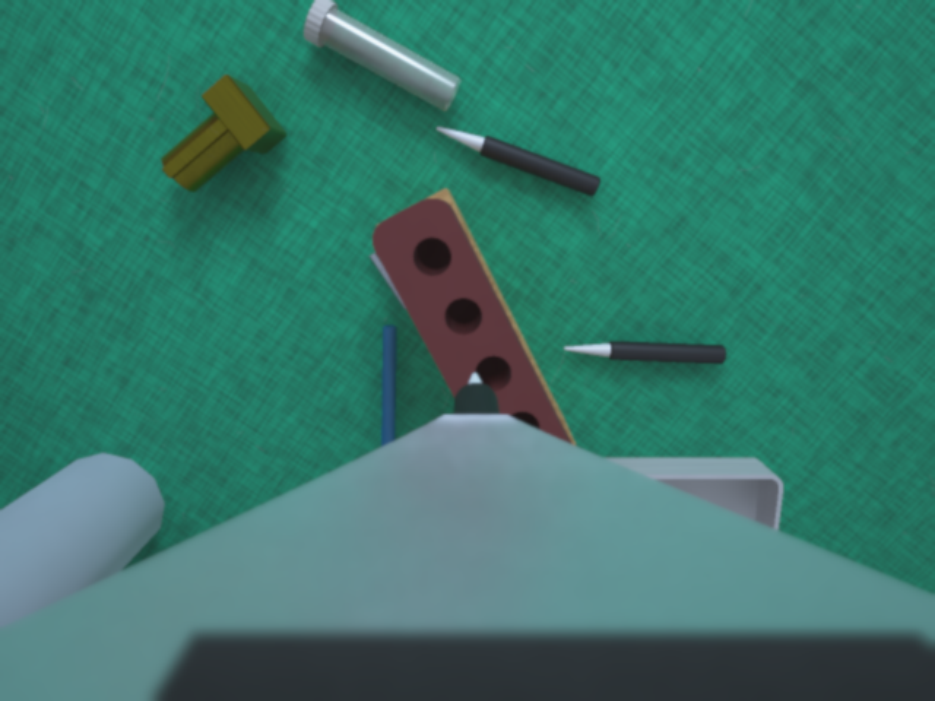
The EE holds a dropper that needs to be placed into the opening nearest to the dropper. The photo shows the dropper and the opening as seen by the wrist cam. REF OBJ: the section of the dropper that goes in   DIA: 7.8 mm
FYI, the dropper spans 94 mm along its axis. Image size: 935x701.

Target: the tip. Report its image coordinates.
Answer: [474, 375]

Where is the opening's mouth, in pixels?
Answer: [463, 316]

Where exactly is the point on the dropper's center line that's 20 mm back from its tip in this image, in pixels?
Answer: [475, 395]

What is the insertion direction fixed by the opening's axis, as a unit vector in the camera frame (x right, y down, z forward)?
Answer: [0.00, -0.23, 0.97]

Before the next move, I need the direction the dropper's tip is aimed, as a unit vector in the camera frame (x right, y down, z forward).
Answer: [0.00, -0.23, 0.97]

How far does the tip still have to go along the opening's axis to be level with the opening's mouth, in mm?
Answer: Hard to tell from nearly end-on: roughly 69 to 97 mm. A look from the side would help.

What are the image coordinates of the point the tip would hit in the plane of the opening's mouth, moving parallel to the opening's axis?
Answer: [472, 327]

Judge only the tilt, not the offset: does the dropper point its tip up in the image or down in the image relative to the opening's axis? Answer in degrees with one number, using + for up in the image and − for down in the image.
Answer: 0

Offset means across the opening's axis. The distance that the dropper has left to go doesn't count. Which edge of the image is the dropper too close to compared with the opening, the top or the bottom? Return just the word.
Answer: bottom

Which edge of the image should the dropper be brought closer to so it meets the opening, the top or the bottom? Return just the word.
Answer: top
